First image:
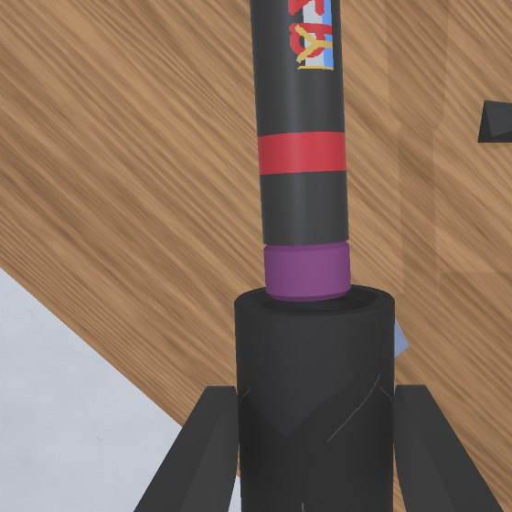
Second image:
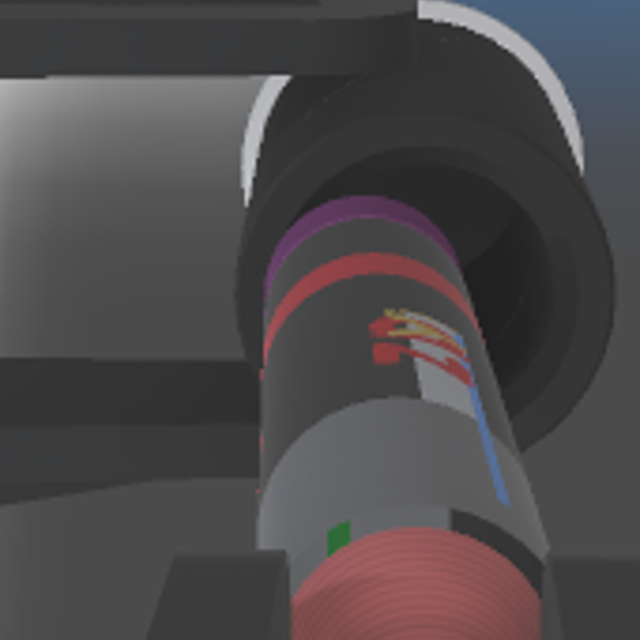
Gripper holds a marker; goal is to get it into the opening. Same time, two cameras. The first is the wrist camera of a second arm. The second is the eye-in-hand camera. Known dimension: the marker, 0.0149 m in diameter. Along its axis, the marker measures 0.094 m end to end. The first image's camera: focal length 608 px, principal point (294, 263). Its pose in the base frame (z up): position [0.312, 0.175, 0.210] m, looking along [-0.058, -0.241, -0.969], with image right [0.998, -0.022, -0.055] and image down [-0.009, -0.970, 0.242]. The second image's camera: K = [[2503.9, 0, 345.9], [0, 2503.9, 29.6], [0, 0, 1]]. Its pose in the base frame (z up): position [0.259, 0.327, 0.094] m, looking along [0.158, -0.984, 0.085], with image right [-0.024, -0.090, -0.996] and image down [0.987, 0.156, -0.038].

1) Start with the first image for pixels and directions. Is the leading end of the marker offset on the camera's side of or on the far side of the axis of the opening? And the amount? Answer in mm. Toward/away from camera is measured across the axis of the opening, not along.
camera's side, 5 mm
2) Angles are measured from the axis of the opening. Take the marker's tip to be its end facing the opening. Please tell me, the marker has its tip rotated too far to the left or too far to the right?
Too far to the right.
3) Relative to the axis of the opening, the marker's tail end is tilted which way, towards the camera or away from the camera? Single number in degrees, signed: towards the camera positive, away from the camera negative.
-2
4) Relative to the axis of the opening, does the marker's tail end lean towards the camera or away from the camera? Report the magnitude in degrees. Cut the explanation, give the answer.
away, 2°
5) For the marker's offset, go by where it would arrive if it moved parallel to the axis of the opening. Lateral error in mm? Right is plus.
-1 mm
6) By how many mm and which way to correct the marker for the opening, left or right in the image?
1 mm right
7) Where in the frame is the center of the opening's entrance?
(314, 297)
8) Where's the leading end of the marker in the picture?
(308, 294)
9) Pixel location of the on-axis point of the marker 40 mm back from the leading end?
(297, 58)
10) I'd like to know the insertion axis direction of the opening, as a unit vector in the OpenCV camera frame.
[0.02, 0.99, 0.16]
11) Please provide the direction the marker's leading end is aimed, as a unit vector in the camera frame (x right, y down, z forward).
[0.05, 0.99, 0.13]
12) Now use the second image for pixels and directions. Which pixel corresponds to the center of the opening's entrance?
(425, 296)
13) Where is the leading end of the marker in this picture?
(363, 289)
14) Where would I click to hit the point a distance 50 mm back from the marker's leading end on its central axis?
(392, 494)
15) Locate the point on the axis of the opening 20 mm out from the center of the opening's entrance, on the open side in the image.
(432, 373)
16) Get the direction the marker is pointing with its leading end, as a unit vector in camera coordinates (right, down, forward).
[-0.03, -0.13, 0.99]
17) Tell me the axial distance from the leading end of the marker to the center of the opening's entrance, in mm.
2 mm
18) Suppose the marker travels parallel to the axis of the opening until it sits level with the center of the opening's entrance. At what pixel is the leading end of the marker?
(363, 284)
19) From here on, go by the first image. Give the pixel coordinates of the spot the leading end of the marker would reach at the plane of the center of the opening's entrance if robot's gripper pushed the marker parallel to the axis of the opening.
(308, 303)
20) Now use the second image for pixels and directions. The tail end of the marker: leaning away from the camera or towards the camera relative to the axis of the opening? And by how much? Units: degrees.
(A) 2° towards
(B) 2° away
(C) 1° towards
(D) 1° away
A
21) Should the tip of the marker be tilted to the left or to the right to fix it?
The tip should be tilted to the right.
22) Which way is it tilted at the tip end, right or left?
left
